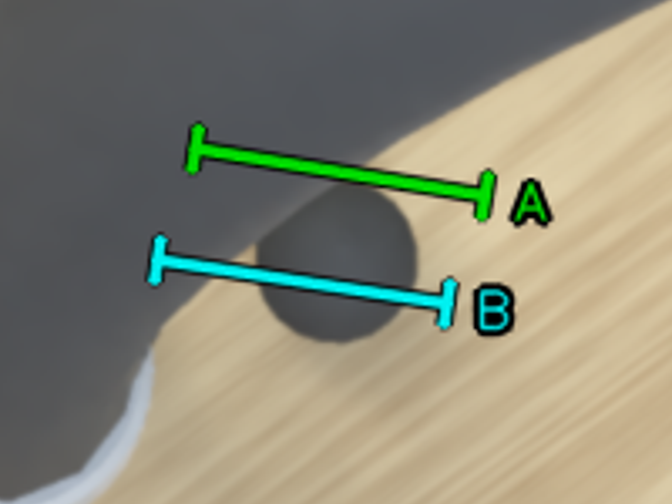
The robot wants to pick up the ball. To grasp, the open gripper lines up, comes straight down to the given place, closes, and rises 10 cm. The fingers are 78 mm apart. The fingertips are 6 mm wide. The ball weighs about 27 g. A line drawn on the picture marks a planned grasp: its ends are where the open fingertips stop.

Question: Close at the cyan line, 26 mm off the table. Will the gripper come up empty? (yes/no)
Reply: no
